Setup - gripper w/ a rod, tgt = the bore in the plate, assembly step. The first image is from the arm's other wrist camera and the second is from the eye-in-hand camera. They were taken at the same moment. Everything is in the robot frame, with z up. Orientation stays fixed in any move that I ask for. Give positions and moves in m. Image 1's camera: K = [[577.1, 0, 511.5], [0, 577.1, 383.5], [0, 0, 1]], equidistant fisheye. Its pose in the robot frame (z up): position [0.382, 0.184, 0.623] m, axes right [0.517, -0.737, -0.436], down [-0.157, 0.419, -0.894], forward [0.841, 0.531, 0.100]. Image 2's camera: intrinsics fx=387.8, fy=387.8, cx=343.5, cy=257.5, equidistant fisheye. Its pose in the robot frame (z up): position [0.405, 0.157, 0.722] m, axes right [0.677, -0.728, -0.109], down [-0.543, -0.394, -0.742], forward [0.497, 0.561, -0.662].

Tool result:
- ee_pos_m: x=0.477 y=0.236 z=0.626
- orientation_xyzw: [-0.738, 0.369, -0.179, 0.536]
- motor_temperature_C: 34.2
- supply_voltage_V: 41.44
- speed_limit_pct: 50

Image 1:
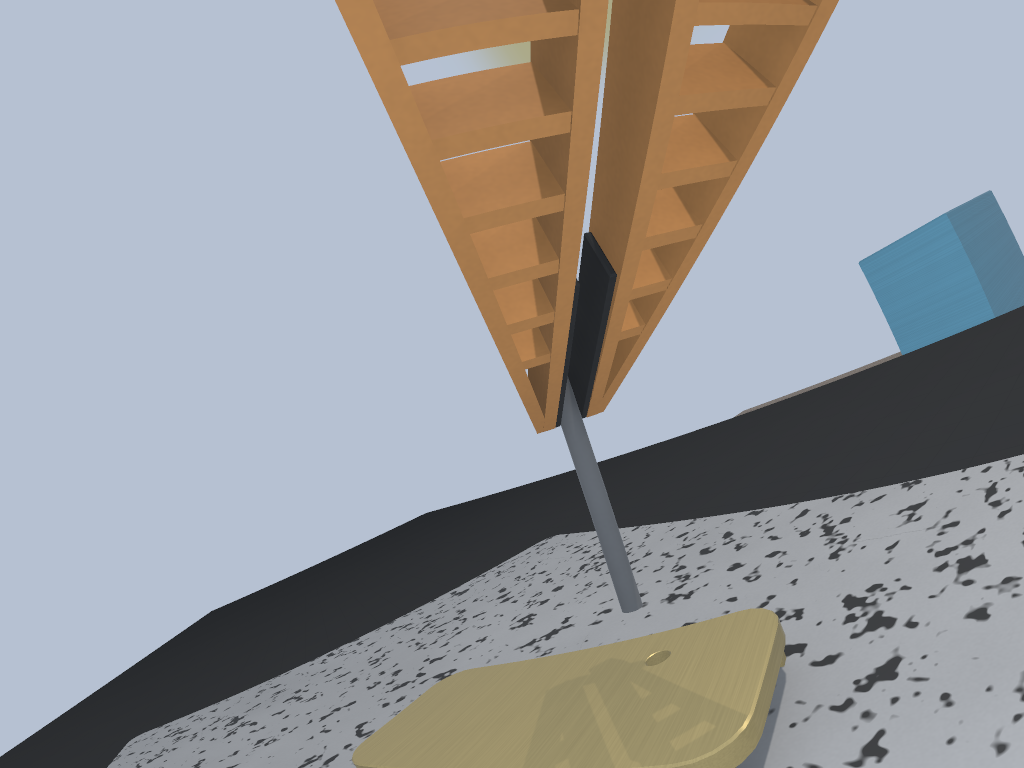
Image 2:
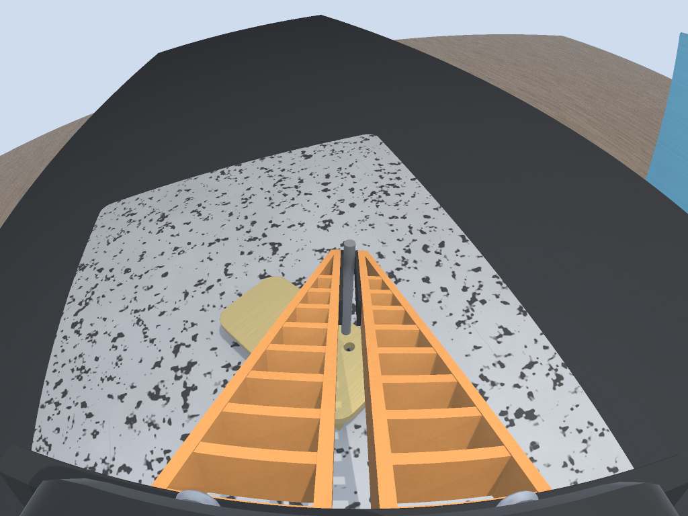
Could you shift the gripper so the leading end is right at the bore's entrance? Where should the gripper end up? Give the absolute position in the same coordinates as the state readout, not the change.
x=0.477 y=0.236 z=0.614
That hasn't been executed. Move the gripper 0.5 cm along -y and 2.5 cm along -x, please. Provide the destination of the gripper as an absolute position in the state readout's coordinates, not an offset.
x=0.452 y=0.231 z=0.626
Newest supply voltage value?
41.44 V
